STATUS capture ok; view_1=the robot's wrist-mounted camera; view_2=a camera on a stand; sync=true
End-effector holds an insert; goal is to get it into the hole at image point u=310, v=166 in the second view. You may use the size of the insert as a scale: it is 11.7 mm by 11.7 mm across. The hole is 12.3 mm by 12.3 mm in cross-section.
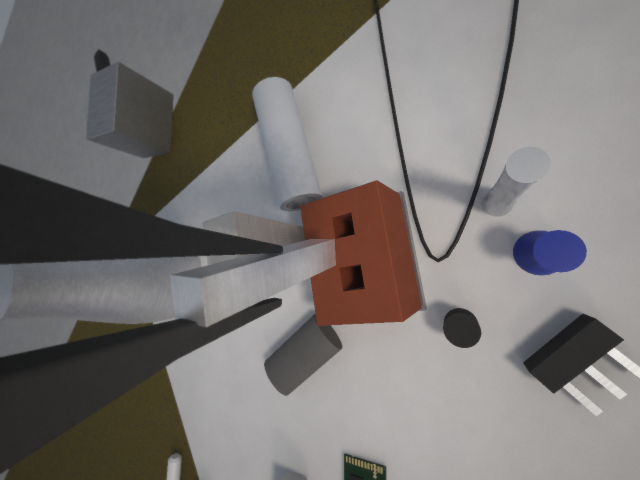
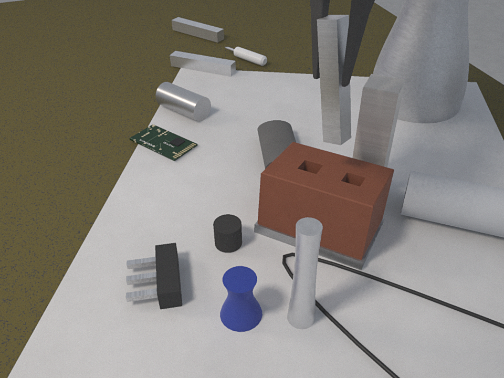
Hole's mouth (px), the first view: (351,278)
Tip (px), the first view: (323,251)
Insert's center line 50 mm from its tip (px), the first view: (242,280)
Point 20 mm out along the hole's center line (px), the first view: (332,281)
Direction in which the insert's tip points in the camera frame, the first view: [0.50, -0.14, 0.86]
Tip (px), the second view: (337,139)
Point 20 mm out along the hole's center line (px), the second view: (314,137)
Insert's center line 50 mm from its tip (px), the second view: (334,52)
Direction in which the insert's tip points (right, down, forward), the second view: [0.12, 0.87, 0.47]
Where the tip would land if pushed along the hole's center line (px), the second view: (332,172)
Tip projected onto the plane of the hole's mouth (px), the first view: (345,252)
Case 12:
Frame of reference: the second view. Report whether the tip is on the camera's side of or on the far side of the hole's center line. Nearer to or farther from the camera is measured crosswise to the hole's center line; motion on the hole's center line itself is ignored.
Camera's side
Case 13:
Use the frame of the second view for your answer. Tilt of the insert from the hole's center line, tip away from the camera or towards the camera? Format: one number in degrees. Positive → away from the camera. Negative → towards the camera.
-3
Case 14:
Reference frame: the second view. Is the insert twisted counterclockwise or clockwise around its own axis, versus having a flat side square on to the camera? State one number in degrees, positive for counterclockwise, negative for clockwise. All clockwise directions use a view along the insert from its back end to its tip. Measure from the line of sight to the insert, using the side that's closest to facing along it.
-32
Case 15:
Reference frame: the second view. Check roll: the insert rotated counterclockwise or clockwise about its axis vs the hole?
Clockwise
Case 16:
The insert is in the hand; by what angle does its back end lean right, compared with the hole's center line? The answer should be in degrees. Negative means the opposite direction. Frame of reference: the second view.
-10
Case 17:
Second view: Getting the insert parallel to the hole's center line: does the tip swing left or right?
Left
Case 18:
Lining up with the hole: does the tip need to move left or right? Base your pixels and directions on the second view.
Left
